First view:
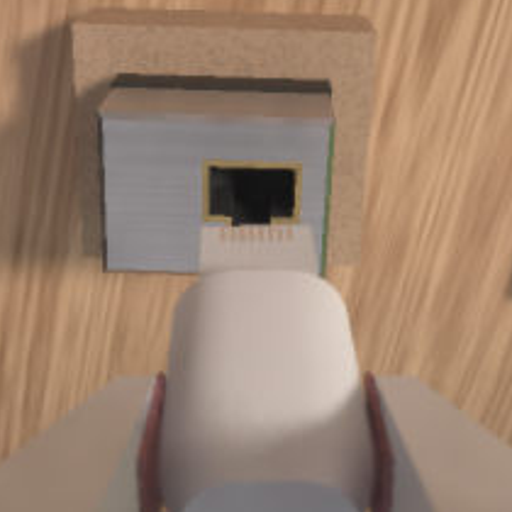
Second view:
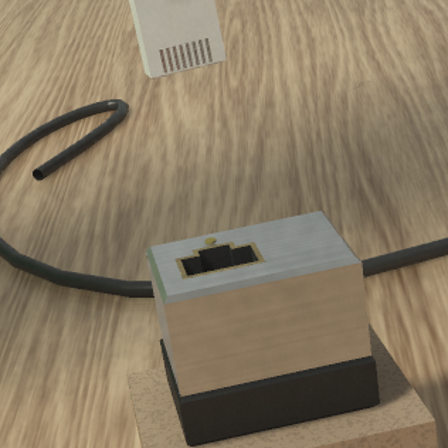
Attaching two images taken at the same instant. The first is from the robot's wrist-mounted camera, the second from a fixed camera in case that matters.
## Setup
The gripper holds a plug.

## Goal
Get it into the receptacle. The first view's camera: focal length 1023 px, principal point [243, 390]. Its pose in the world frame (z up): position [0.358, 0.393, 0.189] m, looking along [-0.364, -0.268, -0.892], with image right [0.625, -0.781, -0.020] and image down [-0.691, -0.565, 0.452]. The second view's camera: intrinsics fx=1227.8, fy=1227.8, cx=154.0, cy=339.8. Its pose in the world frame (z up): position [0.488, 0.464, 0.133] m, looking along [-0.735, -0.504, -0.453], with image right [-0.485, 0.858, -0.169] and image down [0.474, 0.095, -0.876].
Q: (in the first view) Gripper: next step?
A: Swing the plug's tail end 7 deg nearer to the camera, pivoting on its tip. Turn it 2 deg clockwise, as seen from its tail end. Shift the plug 1 mm to the left and 3 mm further from the camera. Then slide it straight in.

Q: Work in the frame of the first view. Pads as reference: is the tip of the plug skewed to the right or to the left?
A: left
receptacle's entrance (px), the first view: [251, 192]
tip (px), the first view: [256, 252]
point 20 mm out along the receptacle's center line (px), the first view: [249, 238]
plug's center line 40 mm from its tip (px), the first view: [267, 486]
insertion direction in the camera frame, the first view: [0.02, -0.45, 0.89]
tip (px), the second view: [185, 68]
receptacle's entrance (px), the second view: [219, 260]
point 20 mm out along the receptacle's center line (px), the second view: [201, 146]
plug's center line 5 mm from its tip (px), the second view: [178, 35]
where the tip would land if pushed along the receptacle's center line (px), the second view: [217, 268]
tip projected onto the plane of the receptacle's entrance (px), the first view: [258, 171]

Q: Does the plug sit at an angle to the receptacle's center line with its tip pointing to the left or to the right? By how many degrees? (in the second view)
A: right, 3 deg

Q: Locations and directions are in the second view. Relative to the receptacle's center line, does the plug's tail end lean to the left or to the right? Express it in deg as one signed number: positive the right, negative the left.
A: -3
